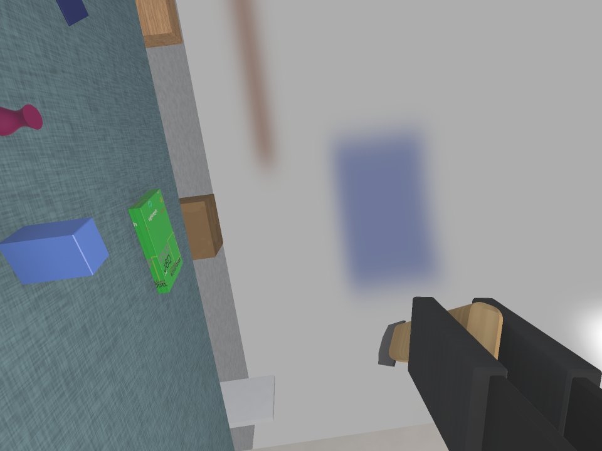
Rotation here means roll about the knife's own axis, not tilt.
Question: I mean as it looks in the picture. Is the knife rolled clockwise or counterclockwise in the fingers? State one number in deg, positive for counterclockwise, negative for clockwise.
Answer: -19.3
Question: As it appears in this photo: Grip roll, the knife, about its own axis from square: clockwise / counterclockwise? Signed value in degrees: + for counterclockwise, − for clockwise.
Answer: -19.3
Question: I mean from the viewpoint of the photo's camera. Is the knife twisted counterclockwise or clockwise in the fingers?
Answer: Clockwise
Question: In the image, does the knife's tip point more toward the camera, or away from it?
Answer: Away
